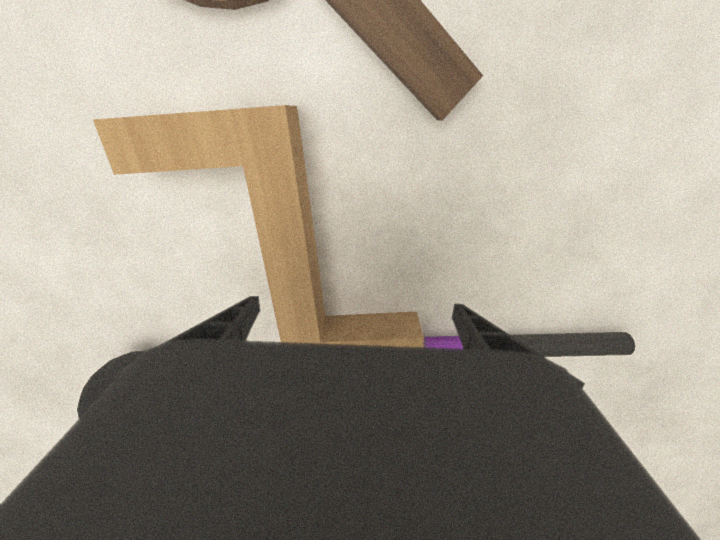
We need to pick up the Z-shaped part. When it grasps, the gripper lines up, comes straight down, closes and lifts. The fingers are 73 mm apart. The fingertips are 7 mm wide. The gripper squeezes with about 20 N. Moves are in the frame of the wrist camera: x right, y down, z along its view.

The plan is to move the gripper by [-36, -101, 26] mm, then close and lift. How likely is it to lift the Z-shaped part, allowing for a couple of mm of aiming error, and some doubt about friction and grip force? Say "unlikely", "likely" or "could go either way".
unlikely

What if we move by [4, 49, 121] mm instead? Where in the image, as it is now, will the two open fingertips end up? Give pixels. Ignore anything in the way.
[314, 351] and [412, 355]

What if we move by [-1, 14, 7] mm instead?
[261, 336] and [444, 343]

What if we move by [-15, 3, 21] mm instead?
[240, 305] and [405, 312]

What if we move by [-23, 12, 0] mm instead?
[199, 336] and [393, 343]

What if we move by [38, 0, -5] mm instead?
[360, 304] and [560, 312]

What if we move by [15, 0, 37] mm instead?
[313, 295] and [461, 301]

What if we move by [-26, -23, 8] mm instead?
[201, 245] and [383, 252]

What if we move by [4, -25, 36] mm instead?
[290, 243] and [439, 249]
